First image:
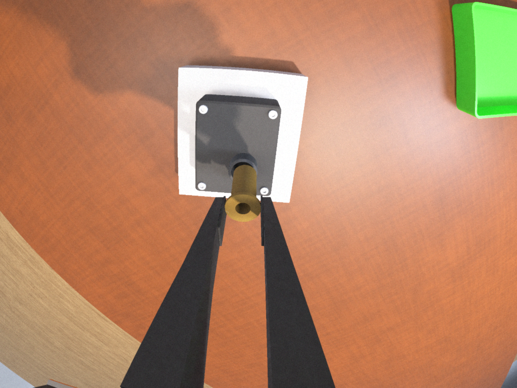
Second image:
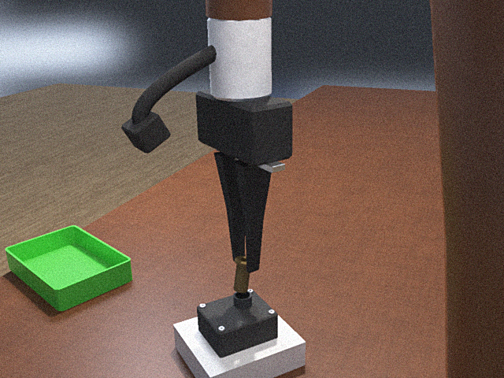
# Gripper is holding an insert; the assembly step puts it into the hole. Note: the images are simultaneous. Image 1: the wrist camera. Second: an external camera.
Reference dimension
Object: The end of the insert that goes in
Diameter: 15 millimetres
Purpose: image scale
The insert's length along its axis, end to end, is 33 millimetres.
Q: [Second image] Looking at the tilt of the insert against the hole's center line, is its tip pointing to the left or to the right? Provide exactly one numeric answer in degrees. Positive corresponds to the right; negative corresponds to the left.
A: -8
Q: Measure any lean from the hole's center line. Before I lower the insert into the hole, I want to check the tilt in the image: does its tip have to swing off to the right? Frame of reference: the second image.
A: Yes
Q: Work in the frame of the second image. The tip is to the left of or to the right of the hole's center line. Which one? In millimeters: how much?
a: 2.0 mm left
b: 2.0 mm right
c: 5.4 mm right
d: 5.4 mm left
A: a
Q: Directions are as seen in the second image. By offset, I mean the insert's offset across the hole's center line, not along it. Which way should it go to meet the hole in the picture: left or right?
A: Right
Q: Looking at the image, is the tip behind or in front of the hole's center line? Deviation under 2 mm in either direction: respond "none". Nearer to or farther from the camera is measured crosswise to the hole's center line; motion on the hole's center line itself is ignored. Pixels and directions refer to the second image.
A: none
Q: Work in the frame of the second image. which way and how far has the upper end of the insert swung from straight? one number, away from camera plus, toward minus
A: +5°
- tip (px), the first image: (245,174)
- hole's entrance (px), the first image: (242,172)
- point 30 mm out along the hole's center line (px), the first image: (240,194)
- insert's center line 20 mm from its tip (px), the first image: (243,194)
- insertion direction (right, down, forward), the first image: [-0.01, -0.48, 0.88]
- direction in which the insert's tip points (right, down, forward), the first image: [0.00, -0.62, 0.78]
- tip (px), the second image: (240,289)
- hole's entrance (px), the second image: (242,294)
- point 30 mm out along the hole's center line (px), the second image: (241,269)
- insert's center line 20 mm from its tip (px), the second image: (242,271)
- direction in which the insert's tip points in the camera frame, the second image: [-0.12, 0.96, 0.27]
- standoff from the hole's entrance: 6.1 mm
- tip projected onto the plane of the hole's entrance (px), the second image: (240,294)
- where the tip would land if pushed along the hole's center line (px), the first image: (245,170)
